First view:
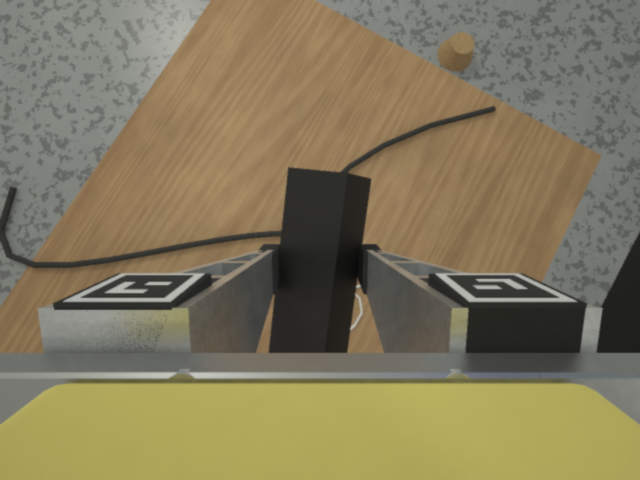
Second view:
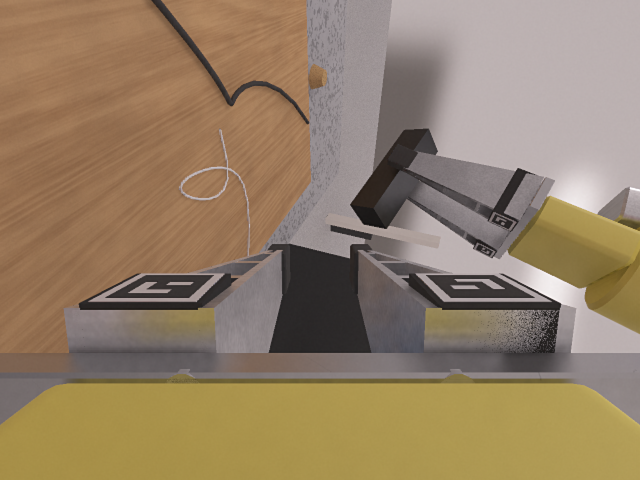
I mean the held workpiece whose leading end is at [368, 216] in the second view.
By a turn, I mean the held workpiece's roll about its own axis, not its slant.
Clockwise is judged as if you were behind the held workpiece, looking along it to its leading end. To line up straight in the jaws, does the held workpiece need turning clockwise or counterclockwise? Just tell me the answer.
counterclockwise

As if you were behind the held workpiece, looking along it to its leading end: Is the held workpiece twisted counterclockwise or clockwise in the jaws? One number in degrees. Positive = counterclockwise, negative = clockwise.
-28
